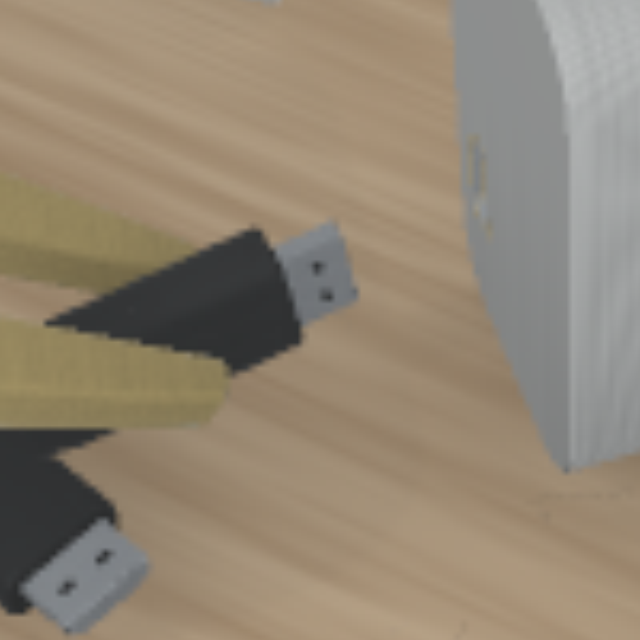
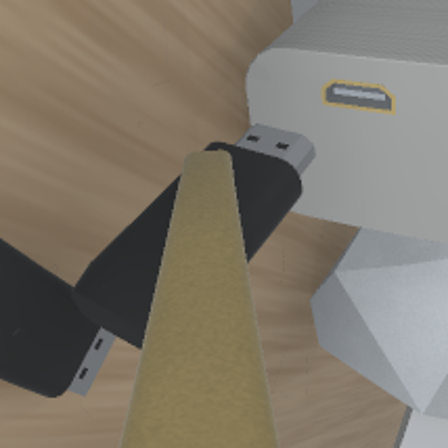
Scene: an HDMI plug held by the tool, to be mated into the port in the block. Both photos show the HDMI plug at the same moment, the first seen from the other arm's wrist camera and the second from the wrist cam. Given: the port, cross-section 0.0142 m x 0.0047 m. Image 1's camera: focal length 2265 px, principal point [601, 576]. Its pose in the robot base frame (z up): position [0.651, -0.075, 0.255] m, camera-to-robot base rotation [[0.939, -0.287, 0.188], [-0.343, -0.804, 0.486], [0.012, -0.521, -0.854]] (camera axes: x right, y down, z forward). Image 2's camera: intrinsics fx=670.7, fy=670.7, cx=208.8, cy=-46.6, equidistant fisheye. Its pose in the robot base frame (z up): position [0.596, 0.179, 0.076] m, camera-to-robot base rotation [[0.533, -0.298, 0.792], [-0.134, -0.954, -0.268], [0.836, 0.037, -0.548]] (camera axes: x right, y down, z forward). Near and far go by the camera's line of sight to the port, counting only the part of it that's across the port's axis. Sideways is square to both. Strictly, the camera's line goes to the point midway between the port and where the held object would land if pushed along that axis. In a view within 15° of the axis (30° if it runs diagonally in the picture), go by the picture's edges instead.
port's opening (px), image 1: [479, 181]
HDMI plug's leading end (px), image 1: [344, 256]
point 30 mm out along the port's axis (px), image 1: [254, 241]
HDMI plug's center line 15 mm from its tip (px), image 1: [240, 304]
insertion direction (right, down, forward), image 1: [0.94, -0.29, 0.19]
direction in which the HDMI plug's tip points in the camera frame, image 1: [0.88, -0.44, 0.18]
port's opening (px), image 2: [357, 95]
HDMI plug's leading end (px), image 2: [281, 137]
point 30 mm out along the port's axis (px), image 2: [291, 179]
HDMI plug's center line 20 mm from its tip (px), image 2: [219, 209]
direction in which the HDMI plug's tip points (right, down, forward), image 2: [0.58, -0.42, 0.70]
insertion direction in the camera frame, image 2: [0.53, -0.30, 0.79]
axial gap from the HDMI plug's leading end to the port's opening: 18.8 mm
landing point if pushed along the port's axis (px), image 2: [323, 90]
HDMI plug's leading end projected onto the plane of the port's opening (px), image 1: [480, 219]

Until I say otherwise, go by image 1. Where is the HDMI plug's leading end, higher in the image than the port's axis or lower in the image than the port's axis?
lower

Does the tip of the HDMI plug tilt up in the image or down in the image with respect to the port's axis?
up

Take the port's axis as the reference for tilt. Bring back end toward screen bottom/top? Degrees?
Toward screen top, 9°

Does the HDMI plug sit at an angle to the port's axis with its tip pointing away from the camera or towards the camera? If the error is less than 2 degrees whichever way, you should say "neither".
neither

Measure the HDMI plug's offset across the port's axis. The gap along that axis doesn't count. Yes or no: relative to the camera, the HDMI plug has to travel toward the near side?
Yes

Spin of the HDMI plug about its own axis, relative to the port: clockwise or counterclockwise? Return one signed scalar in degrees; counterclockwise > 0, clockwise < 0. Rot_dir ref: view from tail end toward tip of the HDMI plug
0

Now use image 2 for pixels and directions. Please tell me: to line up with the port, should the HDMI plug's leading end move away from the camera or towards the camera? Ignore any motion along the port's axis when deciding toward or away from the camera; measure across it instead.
towards
